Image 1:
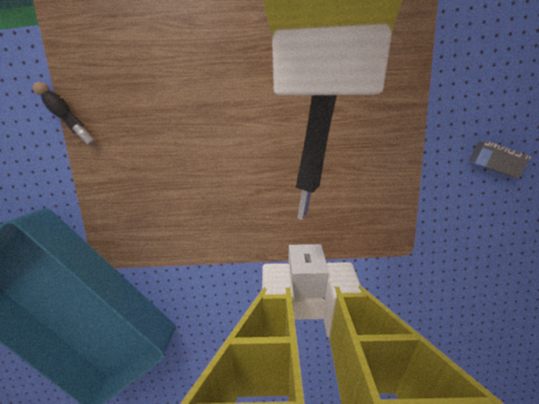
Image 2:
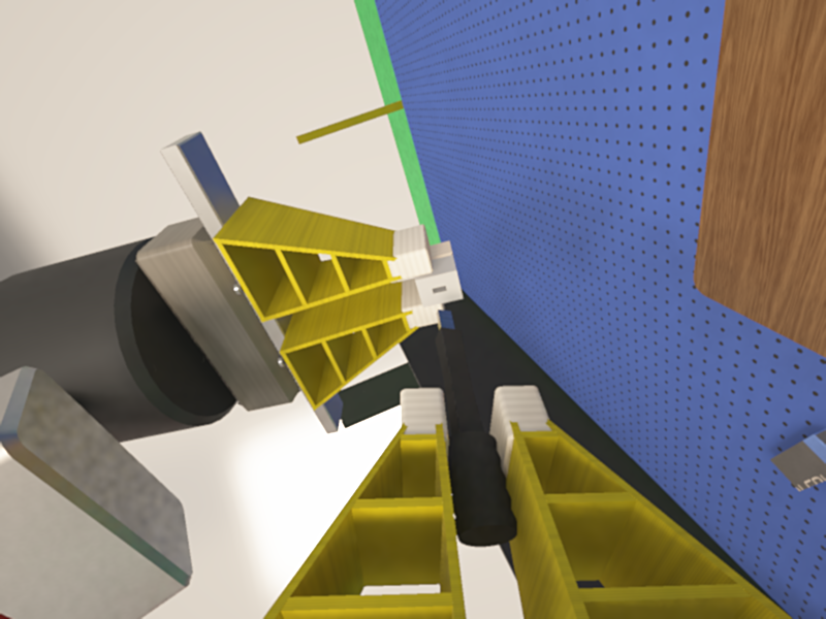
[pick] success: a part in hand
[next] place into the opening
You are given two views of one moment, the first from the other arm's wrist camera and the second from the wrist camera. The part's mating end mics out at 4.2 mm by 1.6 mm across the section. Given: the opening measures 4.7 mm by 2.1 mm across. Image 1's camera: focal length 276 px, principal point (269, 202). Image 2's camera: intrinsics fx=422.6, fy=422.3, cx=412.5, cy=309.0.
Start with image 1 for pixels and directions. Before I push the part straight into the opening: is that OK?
Not yet. Tilt the part's rear end 6.0° left, pivoting on its tip. Roll it 29.6° counterclockwise, as seen from its rear end. Move the part 2.5 mm right. Then guide it straight in.
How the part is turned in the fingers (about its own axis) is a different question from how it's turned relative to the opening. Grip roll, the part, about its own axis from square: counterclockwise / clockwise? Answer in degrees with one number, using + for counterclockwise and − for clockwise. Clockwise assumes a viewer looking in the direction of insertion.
-15.9
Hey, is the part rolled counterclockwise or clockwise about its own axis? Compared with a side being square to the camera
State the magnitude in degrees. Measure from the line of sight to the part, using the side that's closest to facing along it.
Hard to tell from this view: probably between 29.0° clockwise and 1.0° clockwise. I'd look again from closer, or from another side.
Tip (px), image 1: (302, 216)
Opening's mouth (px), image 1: (307, 258)
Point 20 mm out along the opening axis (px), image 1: (311, 206)
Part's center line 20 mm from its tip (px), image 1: (313, 153)
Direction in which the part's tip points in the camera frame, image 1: [-0.10, 0.87, 0.49]
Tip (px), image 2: (443, 312)
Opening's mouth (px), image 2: (439, 289)
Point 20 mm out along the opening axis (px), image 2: (445, 325)
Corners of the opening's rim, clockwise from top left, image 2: (431, 288), (445, 285), (446, 290), (433, 293)
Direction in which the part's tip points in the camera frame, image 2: [-0.07, -0.65, 0.76]
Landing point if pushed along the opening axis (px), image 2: (438, 283)
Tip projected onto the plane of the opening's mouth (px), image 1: (300, 257)
